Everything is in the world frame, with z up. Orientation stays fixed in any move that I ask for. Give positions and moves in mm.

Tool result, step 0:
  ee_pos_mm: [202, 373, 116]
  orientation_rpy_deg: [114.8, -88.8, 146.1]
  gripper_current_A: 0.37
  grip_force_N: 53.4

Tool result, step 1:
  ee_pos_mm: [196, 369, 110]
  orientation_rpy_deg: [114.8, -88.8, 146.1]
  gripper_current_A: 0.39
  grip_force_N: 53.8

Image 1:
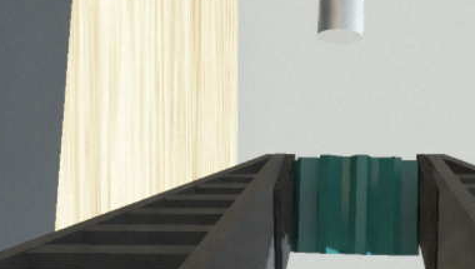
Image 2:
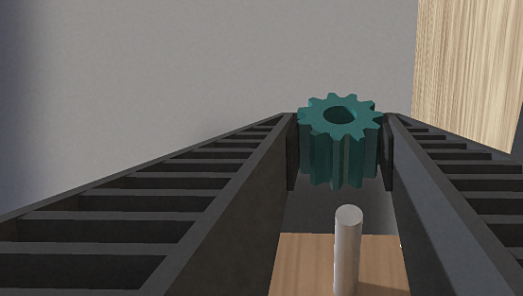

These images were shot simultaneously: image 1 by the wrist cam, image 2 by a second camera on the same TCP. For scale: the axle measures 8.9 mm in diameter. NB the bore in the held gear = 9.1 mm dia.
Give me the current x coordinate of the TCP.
196
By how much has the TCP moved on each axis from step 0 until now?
[-6, -4, -6]
